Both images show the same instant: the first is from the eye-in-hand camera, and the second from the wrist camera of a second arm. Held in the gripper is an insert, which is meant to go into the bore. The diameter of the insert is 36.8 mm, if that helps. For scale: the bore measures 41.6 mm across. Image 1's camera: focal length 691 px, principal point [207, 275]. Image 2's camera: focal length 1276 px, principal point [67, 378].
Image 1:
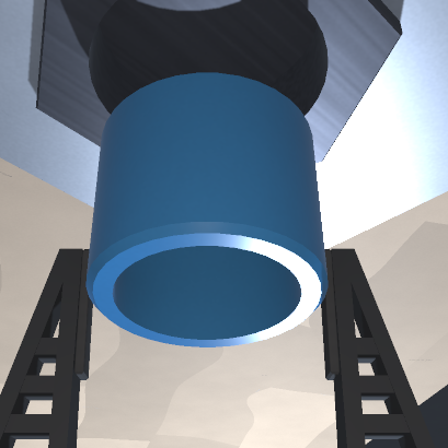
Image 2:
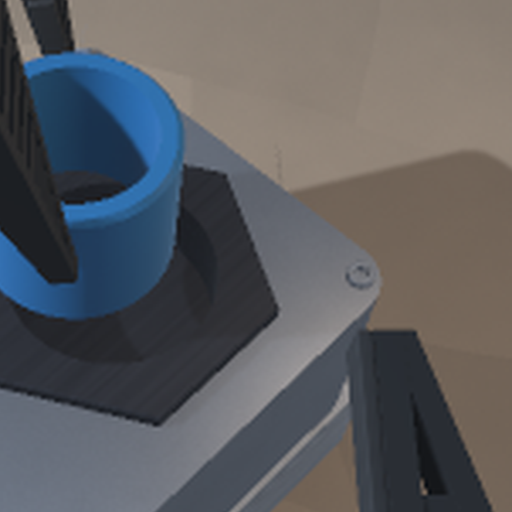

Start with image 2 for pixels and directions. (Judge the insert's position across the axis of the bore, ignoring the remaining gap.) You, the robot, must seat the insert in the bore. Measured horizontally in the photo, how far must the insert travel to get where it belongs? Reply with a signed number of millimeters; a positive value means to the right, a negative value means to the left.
+6.9 mm
